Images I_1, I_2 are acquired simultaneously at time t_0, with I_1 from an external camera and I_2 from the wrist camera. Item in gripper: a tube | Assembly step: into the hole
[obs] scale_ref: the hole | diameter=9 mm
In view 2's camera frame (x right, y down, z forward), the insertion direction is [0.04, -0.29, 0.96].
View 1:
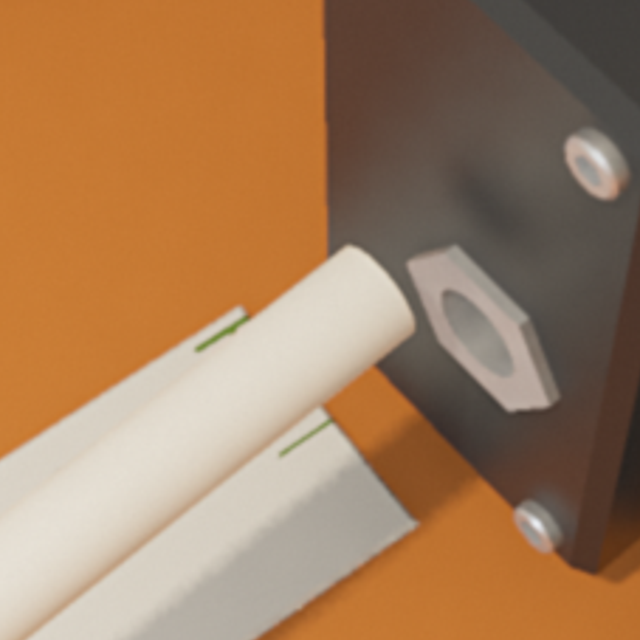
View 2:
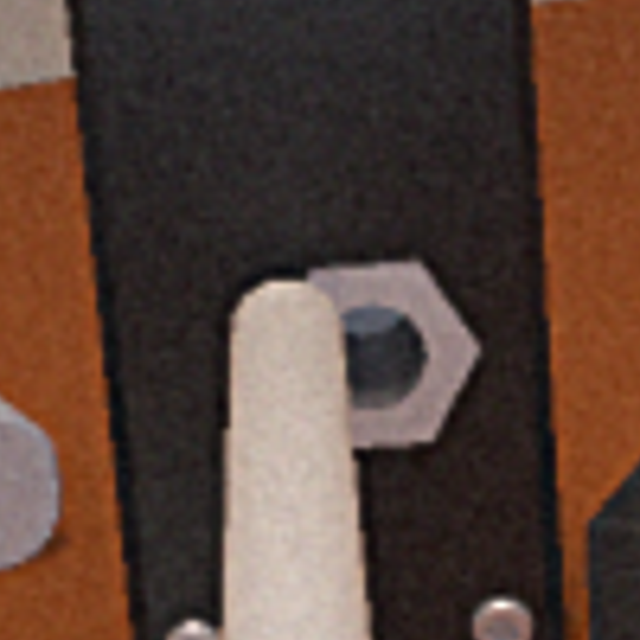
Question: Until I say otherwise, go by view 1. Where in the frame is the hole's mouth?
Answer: (477, 333)

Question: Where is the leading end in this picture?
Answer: (378, 290)

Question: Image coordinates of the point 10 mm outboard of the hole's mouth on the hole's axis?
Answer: (385, 405)

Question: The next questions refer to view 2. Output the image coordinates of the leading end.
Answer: (286, 332)

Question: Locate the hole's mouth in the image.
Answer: (372, 357)

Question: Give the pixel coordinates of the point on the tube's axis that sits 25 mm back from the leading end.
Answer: (290, 441)

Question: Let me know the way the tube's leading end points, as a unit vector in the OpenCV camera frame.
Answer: [0.04, -0.33, 0.94]

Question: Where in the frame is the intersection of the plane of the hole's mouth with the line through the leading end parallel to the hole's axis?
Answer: (286, 316)

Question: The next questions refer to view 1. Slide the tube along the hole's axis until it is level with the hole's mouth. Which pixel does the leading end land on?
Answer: (424, 255)

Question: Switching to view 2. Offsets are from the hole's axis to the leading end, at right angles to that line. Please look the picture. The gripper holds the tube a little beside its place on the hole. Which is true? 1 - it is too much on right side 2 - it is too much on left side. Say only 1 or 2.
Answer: 2

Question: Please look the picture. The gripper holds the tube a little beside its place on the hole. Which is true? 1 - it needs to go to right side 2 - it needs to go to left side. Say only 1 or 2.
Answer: 1

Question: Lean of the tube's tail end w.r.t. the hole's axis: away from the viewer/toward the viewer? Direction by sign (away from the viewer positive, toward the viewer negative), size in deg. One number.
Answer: 2

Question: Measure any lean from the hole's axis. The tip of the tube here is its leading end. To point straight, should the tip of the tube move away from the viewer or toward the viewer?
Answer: away

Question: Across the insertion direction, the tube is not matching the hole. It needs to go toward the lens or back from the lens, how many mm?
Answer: Back from the lens, 4.0 mm.

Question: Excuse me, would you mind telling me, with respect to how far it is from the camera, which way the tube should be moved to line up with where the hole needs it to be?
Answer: Farther from the camera
